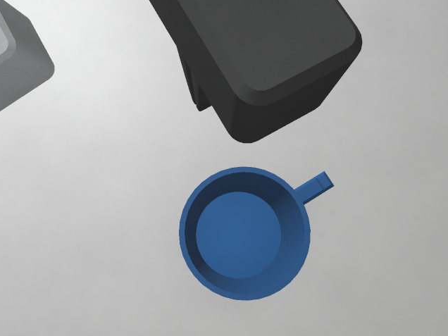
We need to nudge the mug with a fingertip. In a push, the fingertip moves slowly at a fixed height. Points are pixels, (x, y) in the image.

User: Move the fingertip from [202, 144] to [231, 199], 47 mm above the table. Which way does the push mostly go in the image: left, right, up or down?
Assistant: down

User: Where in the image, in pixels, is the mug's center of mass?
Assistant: [247, 228]

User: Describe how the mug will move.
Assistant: It slides along with almost no turn.
